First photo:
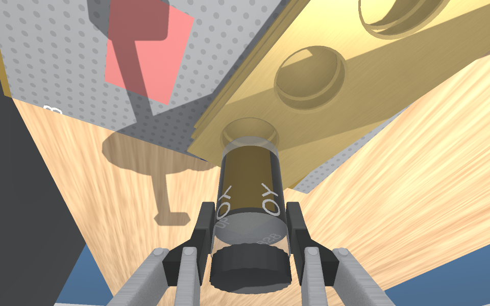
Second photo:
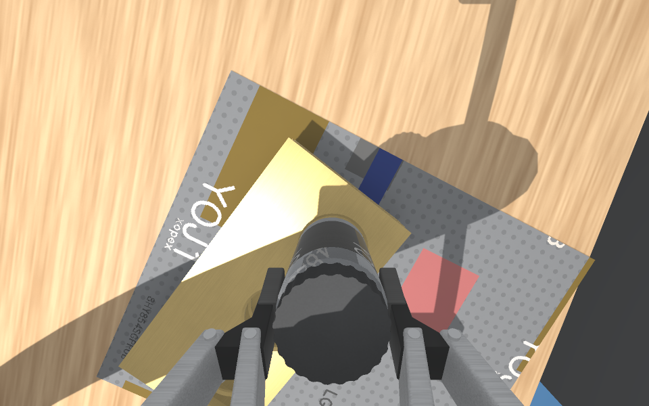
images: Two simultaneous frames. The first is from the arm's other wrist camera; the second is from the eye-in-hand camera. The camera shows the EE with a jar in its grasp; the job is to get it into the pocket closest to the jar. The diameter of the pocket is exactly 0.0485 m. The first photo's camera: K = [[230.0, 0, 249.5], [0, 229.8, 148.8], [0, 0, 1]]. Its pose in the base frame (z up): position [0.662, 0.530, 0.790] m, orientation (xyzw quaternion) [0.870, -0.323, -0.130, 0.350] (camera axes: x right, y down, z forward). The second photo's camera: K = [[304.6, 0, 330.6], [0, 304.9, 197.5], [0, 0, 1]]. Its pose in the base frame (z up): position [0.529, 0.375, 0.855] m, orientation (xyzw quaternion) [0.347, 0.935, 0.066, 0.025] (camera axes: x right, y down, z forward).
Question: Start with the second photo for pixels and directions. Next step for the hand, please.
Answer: Move the jar 0.7 mm right and 3.2 mm to the far side. Then push it straight in.
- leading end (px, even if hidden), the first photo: [250, 155]
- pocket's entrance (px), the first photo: [249, 141]
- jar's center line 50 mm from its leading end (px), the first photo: [250, 207]
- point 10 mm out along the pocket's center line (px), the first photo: [249, 149]
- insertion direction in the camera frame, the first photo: [0.00, -0.69, 0.72]
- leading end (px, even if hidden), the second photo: [331, 250]
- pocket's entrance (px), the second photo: [332, 248]
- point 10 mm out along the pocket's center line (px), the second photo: [332, 252]
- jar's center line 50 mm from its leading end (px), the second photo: [331, 279]
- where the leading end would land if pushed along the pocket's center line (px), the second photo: [331, 244]
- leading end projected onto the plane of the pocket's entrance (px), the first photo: [250, 144]
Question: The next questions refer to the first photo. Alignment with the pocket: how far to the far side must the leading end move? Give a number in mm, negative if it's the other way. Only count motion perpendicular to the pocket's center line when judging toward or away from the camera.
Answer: -3.2
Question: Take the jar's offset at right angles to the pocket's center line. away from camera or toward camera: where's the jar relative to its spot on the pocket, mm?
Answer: away from camera, 3.2 mm
